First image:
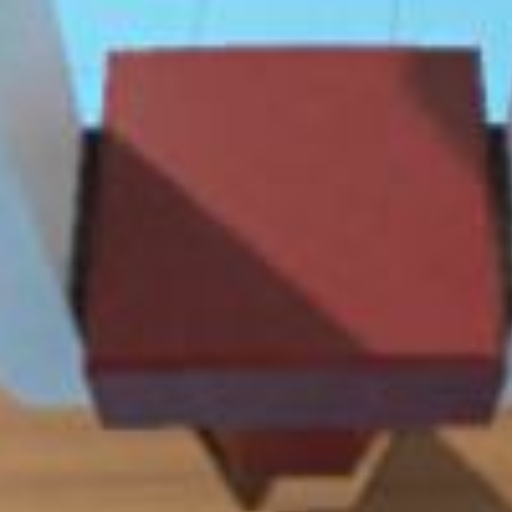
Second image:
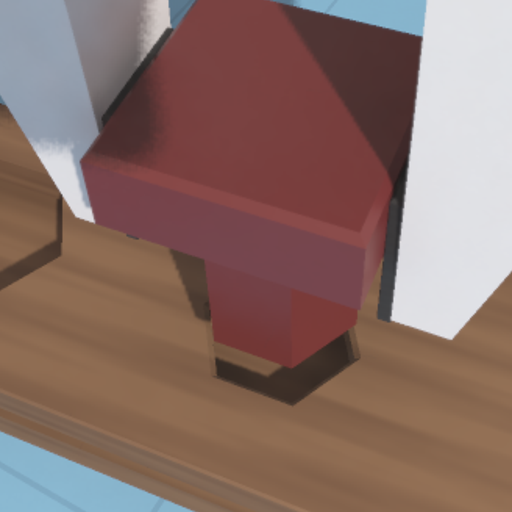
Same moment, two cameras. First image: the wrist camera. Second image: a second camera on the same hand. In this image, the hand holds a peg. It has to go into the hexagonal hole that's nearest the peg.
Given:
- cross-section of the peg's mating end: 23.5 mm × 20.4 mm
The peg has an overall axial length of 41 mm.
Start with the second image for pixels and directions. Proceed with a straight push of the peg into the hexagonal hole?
Yes. It's lined up and straight, so guide it straight in.
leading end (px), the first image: (296, 393)
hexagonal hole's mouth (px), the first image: (297, 425)
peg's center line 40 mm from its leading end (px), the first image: (294, 190)
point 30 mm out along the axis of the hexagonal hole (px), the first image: (296, 300)
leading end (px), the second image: (279, 298)
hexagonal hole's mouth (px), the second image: (280, 330)
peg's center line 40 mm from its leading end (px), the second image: (275, 97)
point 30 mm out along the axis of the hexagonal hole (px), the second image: (277, 202)
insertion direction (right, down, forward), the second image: [0.04, 0.65, 0.76]
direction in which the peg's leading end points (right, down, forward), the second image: [0.04, 0.65, 0.76]
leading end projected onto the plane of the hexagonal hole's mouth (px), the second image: (280, 330)
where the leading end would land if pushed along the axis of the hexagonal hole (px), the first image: (296, 424)
